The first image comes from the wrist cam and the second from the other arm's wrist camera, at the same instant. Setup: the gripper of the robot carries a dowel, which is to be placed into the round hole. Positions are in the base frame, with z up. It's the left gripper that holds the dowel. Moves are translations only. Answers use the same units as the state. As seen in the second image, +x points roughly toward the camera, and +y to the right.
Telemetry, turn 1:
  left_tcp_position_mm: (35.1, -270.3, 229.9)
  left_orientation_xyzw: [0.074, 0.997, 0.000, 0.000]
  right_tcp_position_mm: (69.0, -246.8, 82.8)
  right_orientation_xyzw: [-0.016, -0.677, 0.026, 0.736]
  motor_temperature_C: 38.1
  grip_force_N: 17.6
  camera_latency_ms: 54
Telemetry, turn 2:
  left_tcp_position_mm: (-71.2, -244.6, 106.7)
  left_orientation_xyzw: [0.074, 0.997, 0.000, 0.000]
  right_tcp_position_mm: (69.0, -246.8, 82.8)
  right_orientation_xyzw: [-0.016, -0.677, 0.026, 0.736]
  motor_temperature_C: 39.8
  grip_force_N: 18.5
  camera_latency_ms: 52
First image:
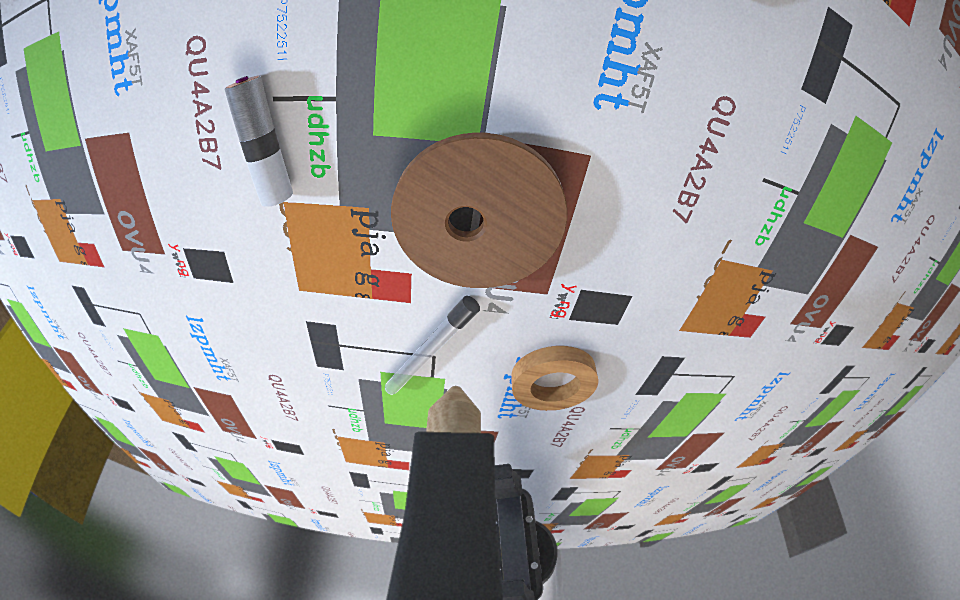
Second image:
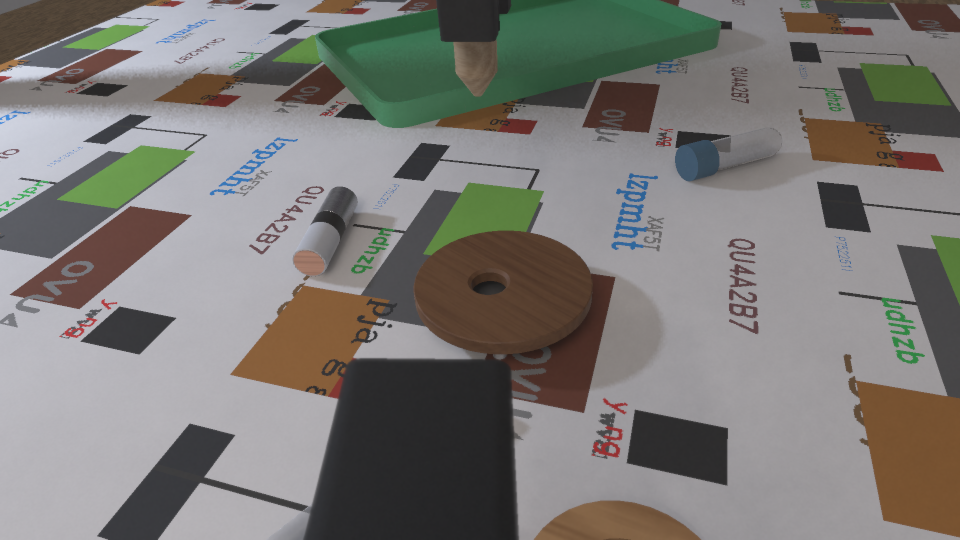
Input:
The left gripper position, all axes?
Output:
(-71.2, -244.6, 106.7)

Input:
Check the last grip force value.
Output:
18.5 N

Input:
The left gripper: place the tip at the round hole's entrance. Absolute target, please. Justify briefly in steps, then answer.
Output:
Now at (-71.2, -244.6, 106.7)
Move by (-1.0, 0.1, -72.4)
x: -71.2 - 1.0 = -72.2
y: -244.6 + 0.1 = -244.5
z: 106.7 - 72.4 = 34.3
So: (-72.2, -244.5, 34.3)

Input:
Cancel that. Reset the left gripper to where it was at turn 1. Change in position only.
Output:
(106.3, -25.7, 123.2)
